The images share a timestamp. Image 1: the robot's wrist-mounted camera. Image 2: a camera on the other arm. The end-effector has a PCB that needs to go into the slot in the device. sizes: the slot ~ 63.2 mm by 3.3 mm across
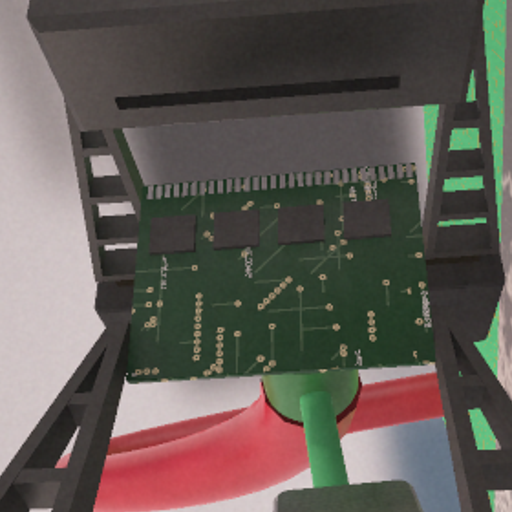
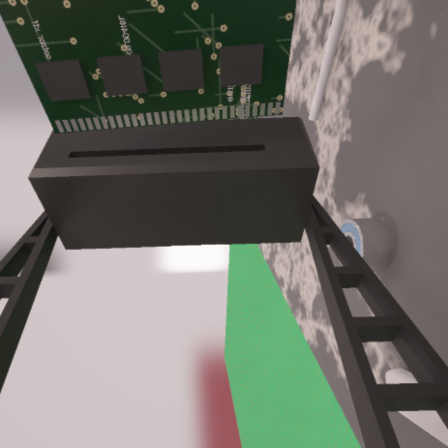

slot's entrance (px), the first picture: [257, 92]
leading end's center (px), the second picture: [168, 122]

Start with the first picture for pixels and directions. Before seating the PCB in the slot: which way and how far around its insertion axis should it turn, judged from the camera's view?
clockwise 2°

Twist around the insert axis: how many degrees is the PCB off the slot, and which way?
2°, counterclockwise

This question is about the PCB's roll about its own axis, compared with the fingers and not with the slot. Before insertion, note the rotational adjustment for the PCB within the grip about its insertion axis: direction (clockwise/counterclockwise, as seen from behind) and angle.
Clockwise, 2°
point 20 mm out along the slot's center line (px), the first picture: [258, 161]
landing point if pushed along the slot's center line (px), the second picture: [174, 168]

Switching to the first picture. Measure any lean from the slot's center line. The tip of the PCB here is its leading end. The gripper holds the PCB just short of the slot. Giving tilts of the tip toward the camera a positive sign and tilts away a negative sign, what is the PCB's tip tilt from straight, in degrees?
+3°

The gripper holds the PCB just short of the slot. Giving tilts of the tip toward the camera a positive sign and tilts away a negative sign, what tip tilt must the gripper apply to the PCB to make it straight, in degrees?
-3°
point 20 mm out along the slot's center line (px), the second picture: [157, 90]
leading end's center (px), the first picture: [277, 176]
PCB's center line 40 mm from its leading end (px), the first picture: [278, 335]
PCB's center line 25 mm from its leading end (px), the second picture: [152, 22]

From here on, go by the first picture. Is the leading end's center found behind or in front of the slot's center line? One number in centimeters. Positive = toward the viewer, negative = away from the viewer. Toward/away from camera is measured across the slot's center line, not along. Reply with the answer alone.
-0.9

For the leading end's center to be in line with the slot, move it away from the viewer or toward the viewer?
toward
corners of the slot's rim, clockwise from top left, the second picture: [70, 151], [264, 144], [265, 150], [67, 157]
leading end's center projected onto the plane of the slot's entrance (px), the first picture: [275, 125]
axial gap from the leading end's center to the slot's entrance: 1.5 cm
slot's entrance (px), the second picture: [166, 151]

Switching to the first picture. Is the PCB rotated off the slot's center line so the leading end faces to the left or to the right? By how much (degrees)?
right, 1°
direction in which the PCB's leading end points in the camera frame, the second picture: [0.06, 0.63, 0.78]
